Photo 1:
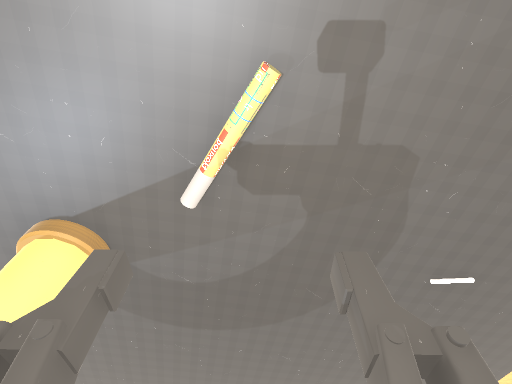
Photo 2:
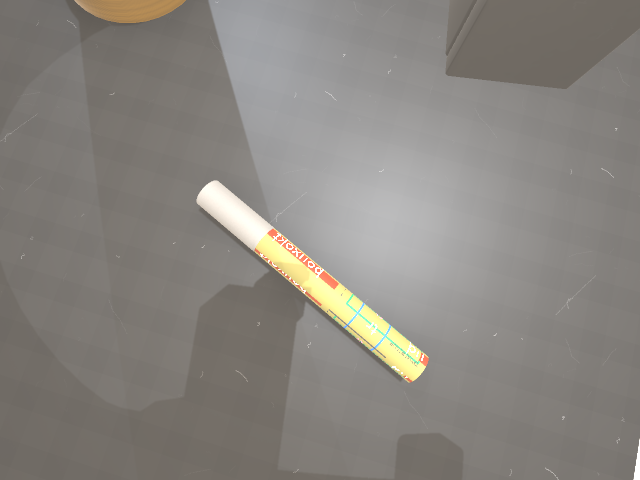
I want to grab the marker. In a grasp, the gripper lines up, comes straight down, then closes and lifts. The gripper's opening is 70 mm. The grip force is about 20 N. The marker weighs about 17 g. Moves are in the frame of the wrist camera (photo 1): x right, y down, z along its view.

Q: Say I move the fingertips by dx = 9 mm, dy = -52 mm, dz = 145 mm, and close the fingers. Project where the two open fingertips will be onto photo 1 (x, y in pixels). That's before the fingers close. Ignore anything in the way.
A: (215, 159) and (296, 160)

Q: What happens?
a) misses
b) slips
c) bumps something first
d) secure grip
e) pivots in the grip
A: c

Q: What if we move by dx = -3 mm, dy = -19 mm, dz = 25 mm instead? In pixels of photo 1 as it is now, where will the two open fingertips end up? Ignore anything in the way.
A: (149, 205) and (310, 206)

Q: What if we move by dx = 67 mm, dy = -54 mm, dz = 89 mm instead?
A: (290, 147) and (397, 147)

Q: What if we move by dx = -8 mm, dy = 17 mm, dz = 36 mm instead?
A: (147, 279) and (294, 280)

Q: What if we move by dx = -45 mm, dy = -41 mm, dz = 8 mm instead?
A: (18, 148) and (204, 149)
